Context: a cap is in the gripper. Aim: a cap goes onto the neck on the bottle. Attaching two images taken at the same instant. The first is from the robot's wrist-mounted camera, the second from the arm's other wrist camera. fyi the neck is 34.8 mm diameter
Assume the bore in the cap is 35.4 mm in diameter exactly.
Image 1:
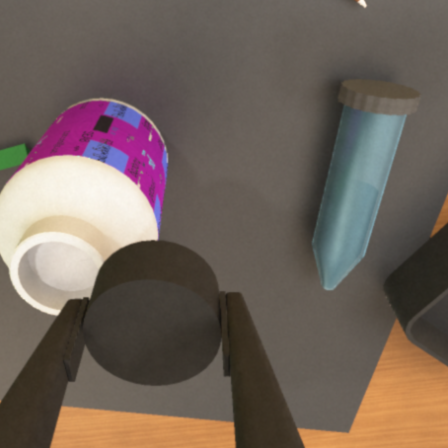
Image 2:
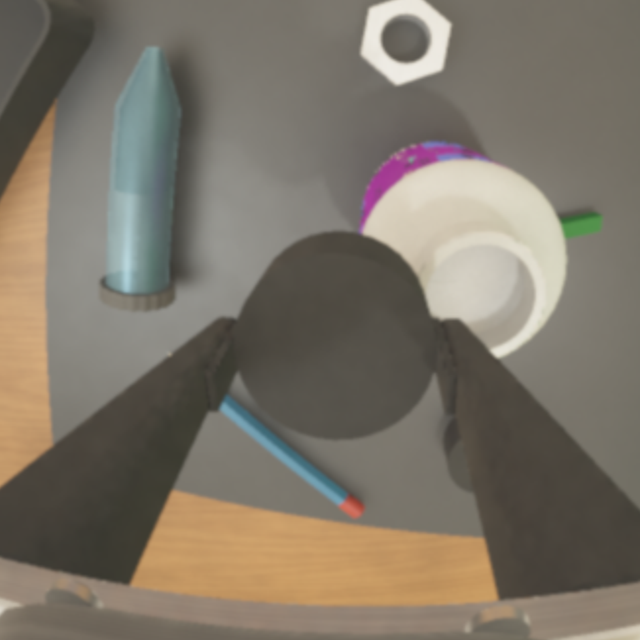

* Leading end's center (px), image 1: (157, 293)
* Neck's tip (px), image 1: (59, 277)
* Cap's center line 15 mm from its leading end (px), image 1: (153, 322)
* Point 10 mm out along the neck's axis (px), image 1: (52, 294)
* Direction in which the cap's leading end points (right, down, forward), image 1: [0.02, -0.56, 0.83]
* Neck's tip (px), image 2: (481, 299)
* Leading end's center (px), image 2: (340, 316)
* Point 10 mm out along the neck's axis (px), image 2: (488, 313)
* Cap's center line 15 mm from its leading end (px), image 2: (336, 341)
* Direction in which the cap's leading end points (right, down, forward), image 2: [0.00, -0.20, 0.98]
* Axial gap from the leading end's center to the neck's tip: 11.8 mm
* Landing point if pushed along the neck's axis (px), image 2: (342, 299)
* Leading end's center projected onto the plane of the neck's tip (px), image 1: (159, 273)
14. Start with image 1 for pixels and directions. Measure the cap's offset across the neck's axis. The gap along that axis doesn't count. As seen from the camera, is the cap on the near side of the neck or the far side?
near
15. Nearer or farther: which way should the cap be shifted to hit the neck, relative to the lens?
Farther
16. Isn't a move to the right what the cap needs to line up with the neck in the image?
No
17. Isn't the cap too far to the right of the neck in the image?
Yes
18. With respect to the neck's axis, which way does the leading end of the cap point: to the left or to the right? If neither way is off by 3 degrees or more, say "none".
none
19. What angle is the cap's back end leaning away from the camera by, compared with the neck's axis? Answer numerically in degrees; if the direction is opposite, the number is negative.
+1
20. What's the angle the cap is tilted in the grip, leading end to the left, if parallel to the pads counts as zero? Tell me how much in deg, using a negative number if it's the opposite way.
0
